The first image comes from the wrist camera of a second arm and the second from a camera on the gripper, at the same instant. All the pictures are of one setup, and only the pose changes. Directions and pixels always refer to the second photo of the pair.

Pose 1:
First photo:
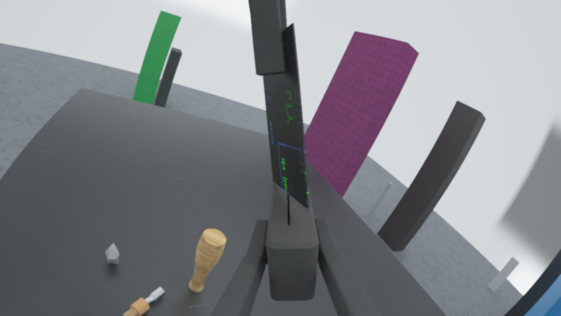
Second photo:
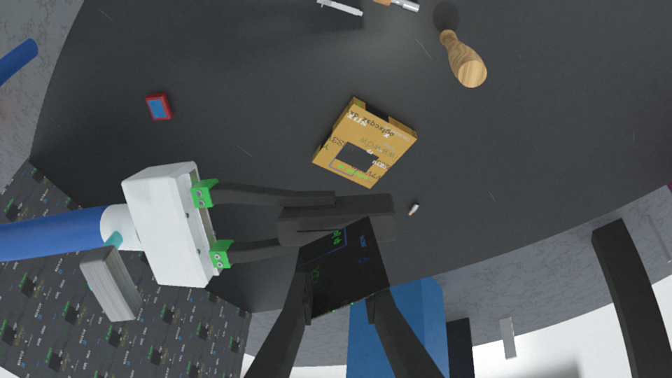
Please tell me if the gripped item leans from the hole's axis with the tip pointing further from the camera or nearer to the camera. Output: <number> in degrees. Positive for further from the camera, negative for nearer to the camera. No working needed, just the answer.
6
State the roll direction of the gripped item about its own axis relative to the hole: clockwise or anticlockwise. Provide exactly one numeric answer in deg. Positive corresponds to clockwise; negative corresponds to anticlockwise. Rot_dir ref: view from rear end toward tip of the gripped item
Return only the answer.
-21
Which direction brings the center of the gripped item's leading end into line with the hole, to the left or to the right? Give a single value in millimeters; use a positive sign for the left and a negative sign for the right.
0.0
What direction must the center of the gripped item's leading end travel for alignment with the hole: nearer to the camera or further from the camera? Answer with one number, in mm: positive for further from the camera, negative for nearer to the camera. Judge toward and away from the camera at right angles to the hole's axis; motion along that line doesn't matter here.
0.0

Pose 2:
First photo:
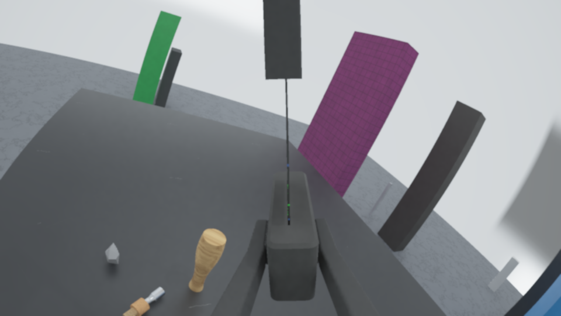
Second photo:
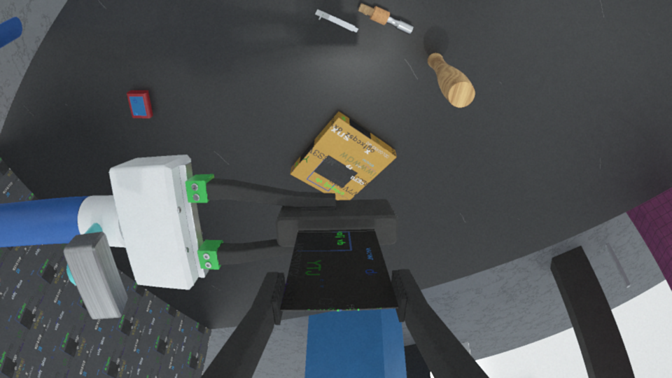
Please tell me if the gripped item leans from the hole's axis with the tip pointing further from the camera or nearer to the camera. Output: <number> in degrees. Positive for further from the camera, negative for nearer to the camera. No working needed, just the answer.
0
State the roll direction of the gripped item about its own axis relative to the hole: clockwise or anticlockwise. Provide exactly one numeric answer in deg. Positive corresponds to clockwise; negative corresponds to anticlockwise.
0
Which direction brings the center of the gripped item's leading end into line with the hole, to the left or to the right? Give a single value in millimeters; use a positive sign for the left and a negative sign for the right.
0.0
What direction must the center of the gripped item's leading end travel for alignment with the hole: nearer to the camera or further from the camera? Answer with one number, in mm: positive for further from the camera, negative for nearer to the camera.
0.0
